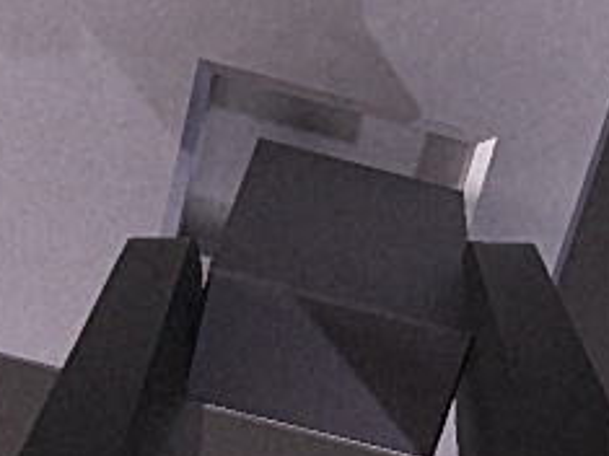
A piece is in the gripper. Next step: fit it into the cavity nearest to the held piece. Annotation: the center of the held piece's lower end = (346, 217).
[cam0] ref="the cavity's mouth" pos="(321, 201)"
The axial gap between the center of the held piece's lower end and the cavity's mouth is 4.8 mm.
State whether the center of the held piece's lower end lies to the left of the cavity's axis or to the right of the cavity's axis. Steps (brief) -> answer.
Leading end at (346, 217), cavity at (321, 201)
Gap along the axis ≈ 4.8 mm
Pushed straight in, it lands at (348, 202)
Its miss has a component of 27.3 px to the right
Scale that way ≈ 11.29 px/mm
Offset = 27.3 / 11.29 = 2.4 mm
Answer: right
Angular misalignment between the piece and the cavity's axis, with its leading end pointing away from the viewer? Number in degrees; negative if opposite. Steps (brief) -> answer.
If it were straight, the piece would be seen about 16° from end-on
It's seen about 22° from end-on
Its rear end leans 22 - 16 = 6° away from the viewer, so its leading end points toward the viewer
Answer: -6
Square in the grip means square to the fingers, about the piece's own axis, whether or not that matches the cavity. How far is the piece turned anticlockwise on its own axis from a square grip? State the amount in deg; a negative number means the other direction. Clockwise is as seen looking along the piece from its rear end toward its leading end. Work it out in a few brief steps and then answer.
Across its leading end, its midline runs from (246, 190) to (446, 243)
Square in the fingers, that would run from (244, 213) to (450, 220)
So it's rolled about 13° clockwise
Answer: -13
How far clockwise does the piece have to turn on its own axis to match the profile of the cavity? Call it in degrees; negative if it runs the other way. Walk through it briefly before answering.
Across its leading end, its midline runs from (246, 190) to (446, 243)
Matched to the cavity, that would run from (246, 190) to (446, 243)
So it's rolled about 0°
Answer: 0
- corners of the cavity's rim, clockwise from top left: (210, 76), (478, 147), (425, 318), (171, 252)
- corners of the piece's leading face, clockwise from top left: (259, 135), (463, 189), (429, 294), (234, 243)
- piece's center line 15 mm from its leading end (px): (335, 292)
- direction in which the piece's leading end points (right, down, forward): [0.06, -0.43, 0.90]
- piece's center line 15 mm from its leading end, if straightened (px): (339, 272)
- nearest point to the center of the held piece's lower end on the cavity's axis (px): (318, 215)
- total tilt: 6°
